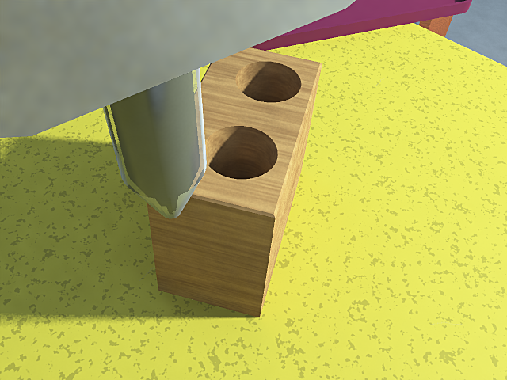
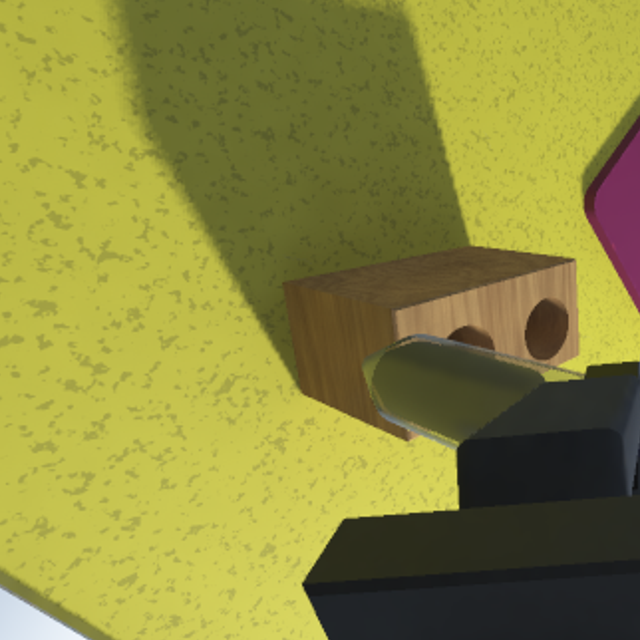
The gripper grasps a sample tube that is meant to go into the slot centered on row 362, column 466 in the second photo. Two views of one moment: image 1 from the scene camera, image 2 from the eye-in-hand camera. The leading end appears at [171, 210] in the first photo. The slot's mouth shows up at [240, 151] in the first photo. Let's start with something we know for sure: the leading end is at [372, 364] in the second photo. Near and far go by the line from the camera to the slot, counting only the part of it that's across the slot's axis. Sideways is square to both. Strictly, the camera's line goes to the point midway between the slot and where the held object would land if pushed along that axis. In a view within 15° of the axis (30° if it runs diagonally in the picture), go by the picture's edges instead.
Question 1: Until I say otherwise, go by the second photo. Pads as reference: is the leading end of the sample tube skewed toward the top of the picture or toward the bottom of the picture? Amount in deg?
Down, 3°
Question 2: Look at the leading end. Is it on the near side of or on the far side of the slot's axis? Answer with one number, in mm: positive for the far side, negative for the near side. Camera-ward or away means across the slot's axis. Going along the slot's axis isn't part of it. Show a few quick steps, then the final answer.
The second photo: leading end at [372, 364], slot at [466, 362]
The first photo: leading end at [171, 210], slot at [240, 151]
Let g be the gap along the axis, d the offset away from the second photo's camera, and s the offset downward in the second photo
s ≈ 10.7 mm
In the second photo it looks -28.8 mm out along the axis: 0.68 g + 0.73 d - 0.02 s = -28.8
In the first photo it looks -23.6 mm across the axis (right is positive): 0.73 d + 0.68 s = -23.6
Solving: g = 3.4 mm, d = -42.3 mm
=> -42.3
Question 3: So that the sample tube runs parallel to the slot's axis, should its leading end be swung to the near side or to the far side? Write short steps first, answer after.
If it were straight, the sample tube would be seen about 35° from end-on
It's seen about 31° from end-on
Its rear end leans 35 - 31 = 4° to the near side, so its leading end points to the far side
=> Near side
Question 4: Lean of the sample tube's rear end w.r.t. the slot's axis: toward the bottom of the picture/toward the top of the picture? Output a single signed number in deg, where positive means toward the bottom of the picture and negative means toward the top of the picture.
0
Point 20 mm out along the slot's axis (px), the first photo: [242, 114]
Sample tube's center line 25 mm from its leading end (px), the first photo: [163, 165]
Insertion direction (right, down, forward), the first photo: [-0.07, 0.65, 0.75]
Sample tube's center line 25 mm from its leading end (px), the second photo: [414, 378]
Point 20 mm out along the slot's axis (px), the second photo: [500, 372]
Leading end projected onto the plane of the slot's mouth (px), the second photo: [365, 362]
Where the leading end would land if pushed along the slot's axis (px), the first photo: [171, 217]
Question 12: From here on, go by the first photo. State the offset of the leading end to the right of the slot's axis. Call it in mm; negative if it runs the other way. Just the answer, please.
-26.6
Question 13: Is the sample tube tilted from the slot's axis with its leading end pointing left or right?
Right
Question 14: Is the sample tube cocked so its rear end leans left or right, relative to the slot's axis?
Left
